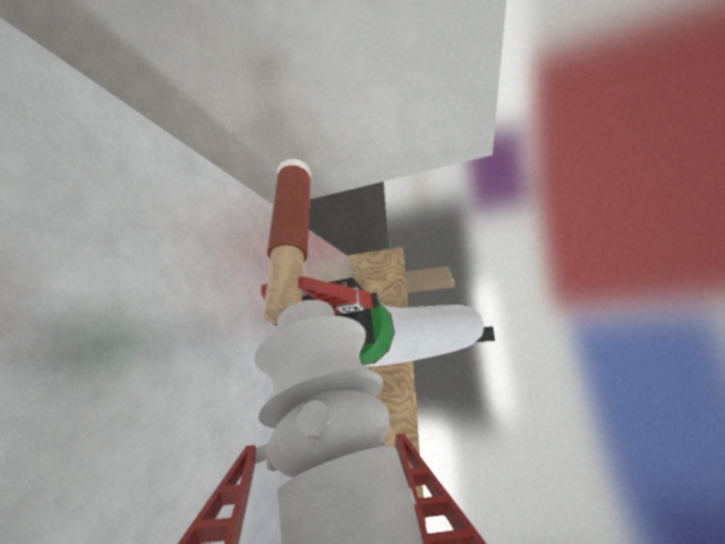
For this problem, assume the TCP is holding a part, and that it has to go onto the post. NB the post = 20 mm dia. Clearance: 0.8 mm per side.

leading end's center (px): [306, 317]
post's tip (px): [282, 317]
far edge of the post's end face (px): [282, 324]
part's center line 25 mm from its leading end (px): [315, 361]
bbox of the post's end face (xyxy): [263, 308, 300, 324]
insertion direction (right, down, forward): [-0.07, -0.83, 0.56]
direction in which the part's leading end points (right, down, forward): [-0.30, -0.70, 0.65]
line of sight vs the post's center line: 64.6°
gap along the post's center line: 6.2 mm
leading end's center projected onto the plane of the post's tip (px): [306, 307]
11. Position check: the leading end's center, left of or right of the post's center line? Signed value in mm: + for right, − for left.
+12.3
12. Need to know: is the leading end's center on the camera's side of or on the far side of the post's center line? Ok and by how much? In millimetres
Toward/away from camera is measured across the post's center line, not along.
12.8 mm to the camera's side
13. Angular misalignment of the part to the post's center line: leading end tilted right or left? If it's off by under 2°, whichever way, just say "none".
left
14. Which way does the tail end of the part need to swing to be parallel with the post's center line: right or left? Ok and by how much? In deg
11.1° left
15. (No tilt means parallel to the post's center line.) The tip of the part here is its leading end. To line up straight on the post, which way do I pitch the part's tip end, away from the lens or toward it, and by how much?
Toward the lens, 11.2°
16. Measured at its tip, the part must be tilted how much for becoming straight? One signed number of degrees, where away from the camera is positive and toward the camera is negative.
-11.2°
